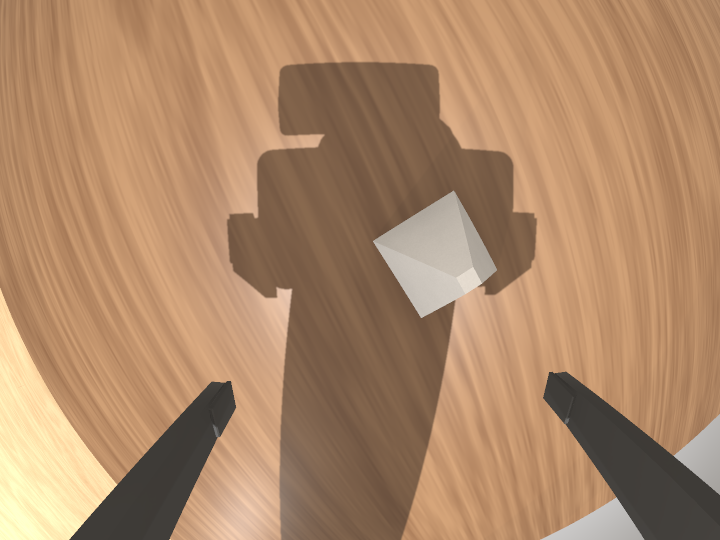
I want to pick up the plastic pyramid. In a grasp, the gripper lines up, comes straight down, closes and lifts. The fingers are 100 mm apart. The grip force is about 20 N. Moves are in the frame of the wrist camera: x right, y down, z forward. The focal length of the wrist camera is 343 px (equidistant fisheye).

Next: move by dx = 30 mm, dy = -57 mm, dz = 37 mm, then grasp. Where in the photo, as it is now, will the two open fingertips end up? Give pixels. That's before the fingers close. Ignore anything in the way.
(336, 224) and (563, 227)

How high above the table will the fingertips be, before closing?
35 mm

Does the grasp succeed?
No.

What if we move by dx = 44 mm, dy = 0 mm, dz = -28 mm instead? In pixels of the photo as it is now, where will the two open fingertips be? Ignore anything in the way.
(380, 444) and (687, 387)

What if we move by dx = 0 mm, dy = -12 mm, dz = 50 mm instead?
(271, 330) and (493, 326)
